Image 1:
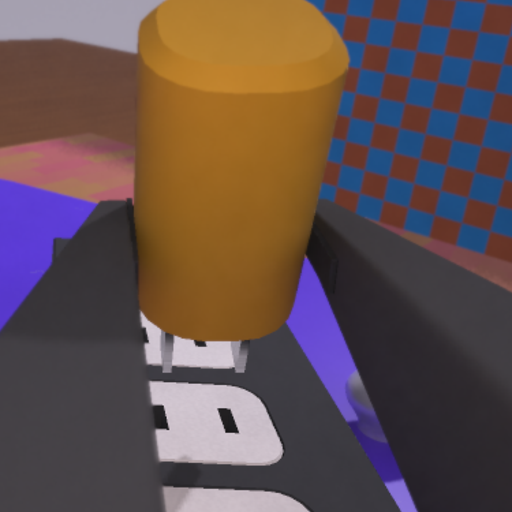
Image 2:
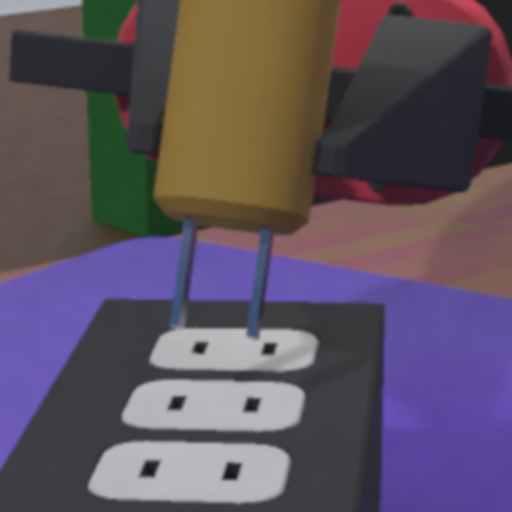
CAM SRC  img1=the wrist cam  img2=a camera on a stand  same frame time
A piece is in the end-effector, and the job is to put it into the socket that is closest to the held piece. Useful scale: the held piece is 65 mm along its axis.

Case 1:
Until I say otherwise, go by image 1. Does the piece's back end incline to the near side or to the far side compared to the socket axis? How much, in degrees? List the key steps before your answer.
If it were straight, the piece would be seen about 60° from end-on
It's seen about 39° from end-on
Its back end leans 60 - 39 = 21° to the near side, so its lower end points to the far side
Final answer: 21 degrees to the near side

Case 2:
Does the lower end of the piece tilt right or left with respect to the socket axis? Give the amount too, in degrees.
1 degree right

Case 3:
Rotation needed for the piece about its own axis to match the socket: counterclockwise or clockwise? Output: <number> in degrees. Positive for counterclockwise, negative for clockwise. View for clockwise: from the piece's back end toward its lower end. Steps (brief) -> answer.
Across its lower end, its midline runs from [161, 359] to [241, 359]
Matched to the socket, that would run from [161, 360] to [240, 357]
So it's rolled about 2° clockwise
Final answer: 2

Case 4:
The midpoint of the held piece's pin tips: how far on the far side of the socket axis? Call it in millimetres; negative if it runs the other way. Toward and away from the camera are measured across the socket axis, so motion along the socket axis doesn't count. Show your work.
Image 1: lower end at [201, 359], socket at [193, 418]
Image 2: lower end at [214, 334], socket at [214, 403]
Let g be the gap along the axis, d the offset away from image 1's camera, and s the offset to the right in image 1
s ≈ -0.3 mm
In image 1 it looks 10.2 mm out along the axis: 0.83 g + 0.56 d = 10.2
In image 2 it looks 11.4 mm out along the axis: 0.94 g - 0.31 d + 0.13 s = 11.4
Solving: g = 12.2 mm, d = 0.1 mm
Final answer: 0.1

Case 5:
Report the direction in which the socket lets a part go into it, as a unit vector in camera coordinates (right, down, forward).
[-0.09, 0.95, 0.30]

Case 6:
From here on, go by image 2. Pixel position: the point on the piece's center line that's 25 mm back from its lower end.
[235, 181]

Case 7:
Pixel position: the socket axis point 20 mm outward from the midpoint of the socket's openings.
[212, 288]

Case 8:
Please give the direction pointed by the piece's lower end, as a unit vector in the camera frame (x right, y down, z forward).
[-0.14, 0.99, 0.09]

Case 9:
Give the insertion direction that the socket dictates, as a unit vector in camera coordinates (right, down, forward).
[0.02, 0.91, 0.41]

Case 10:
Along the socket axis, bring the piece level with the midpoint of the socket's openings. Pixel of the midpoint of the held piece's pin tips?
[215, 404]

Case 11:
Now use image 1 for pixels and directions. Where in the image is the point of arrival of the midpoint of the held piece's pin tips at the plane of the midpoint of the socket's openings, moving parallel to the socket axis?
[192, 417]
